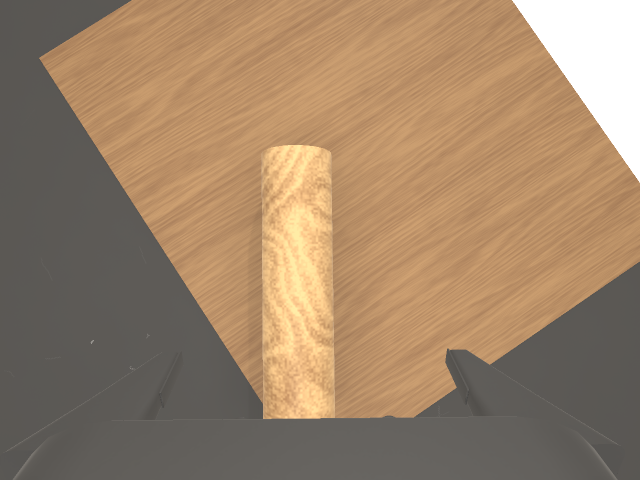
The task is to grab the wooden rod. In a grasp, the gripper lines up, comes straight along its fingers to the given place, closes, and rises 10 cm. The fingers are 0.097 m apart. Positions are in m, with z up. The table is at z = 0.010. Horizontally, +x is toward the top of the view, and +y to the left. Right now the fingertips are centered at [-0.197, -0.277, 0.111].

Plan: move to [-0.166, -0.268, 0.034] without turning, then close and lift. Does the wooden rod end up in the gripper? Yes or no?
Yes

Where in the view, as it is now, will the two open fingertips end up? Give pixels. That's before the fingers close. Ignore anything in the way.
[211, 268] and [384, 267]

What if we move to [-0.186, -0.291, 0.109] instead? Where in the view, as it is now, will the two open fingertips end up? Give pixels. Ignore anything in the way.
[221, 326] and [479, 324]

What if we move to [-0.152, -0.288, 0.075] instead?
[233, 240] and [442, 239]
